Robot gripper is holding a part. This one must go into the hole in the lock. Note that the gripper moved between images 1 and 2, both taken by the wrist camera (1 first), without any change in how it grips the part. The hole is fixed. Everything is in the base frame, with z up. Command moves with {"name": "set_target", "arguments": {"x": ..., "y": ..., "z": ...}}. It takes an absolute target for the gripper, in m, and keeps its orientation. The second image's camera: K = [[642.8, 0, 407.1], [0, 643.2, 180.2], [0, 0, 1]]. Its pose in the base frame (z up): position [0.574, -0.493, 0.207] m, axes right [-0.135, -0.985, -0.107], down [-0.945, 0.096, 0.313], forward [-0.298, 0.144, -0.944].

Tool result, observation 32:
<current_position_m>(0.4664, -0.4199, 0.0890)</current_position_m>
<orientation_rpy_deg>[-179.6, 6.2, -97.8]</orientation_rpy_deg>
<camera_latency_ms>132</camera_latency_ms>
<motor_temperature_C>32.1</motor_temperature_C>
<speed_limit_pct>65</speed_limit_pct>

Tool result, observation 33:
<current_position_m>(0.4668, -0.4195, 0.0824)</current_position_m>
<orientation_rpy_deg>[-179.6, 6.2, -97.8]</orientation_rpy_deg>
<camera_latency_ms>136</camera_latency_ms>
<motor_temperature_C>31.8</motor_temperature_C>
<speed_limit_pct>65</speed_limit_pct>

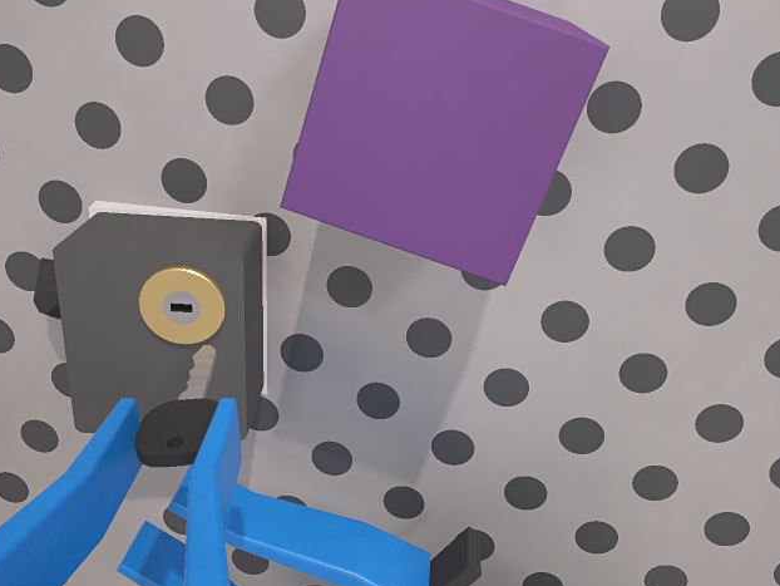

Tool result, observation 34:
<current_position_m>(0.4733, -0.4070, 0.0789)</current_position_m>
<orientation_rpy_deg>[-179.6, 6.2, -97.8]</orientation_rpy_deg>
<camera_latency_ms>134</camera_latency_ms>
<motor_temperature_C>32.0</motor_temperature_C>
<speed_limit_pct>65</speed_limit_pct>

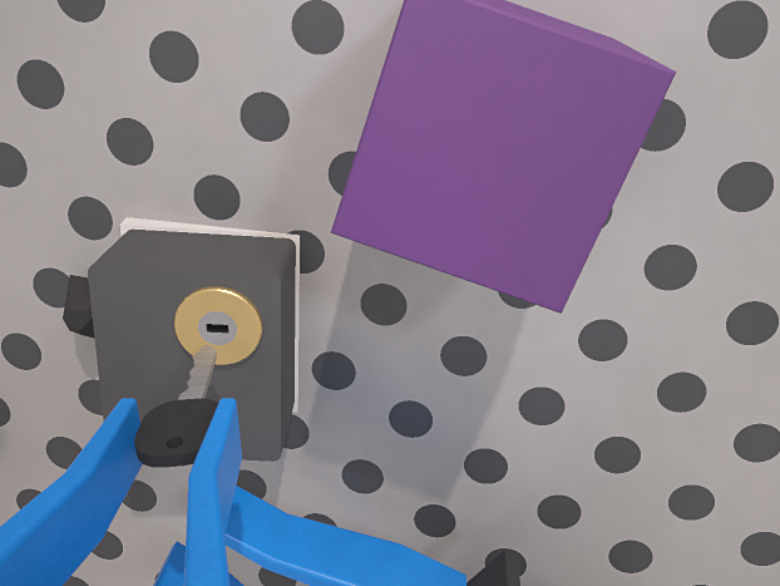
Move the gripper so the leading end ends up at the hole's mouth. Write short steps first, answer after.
Now at (0.4733, -0.4070, 0.0789)
Move by (0.0003, 0.0012, -0.0113)
x: 0.4733 + 0.0003 = 0.4736
y: -0.4070 + 0.0012 = -0.4058
z: 0.0789 - 0.0113 = 0.0676
So: {"name": "set_target", "arguments": {"x": 0.4736, "y": -0.4058, "z": 0.0676}}

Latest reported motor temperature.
32.0 C
